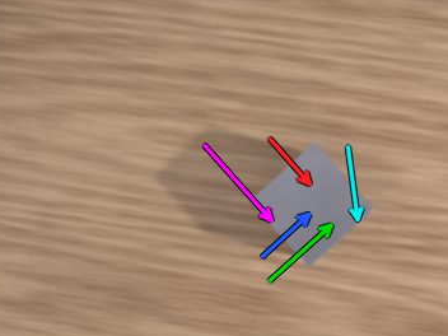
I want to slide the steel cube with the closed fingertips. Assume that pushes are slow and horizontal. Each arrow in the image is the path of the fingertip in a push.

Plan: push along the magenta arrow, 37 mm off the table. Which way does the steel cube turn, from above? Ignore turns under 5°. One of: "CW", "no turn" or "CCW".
CCW
